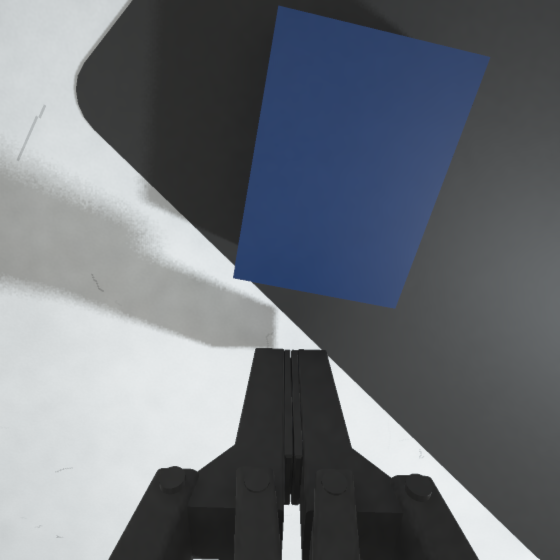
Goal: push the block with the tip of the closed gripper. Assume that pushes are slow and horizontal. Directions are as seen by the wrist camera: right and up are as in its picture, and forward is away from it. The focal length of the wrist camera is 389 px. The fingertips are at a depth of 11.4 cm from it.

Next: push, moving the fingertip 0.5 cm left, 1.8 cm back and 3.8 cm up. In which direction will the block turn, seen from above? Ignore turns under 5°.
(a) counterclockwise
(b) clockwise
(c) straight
b
